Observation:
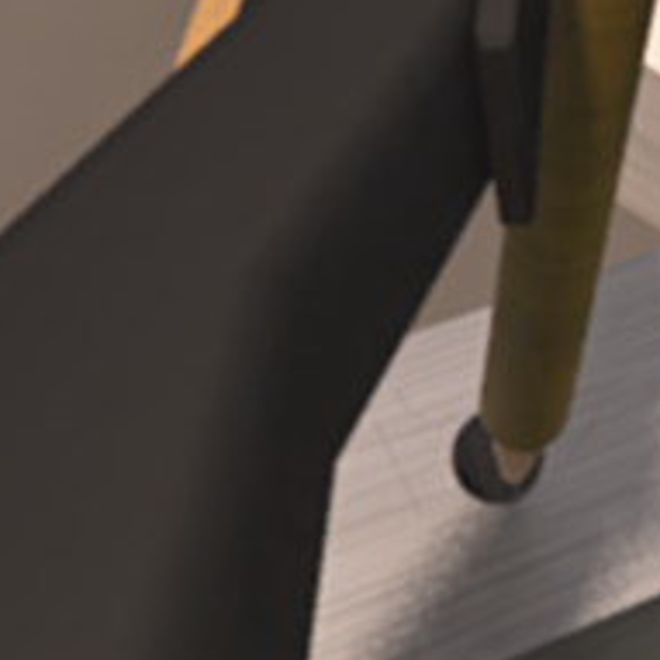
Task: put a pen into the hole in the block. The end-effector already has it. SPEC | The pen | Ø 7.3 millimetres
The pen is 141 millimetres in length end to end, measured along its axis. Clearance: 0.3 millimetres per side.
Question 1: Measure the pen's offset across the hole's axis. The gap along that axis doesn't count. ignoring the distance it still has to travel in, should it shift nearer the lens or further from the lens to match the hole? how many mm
further from the lens, 2 mm
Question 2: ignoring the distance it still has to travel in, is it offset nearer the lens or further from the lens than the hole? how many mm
nearer the lens, 2 mm
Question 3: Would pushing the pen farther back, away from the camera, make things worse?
No
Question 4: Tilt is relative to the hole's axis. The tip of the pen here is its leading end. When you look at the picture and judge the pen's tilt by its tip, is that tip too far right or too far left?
The tip is too far right.
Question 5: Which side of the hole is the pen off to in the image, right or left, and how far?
Right, 2 mm
